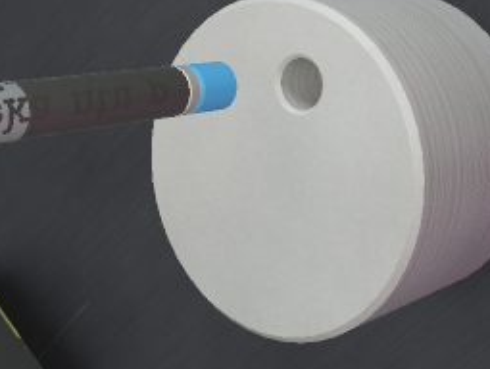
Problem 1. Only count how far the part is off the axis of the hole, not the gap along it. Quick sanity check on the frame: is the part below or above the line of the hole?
Above
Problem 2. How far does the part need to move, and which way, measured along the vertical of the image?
1.5 mm toward the bottom
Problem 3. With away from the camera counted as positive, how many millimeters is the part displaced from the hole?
-6.5 mm
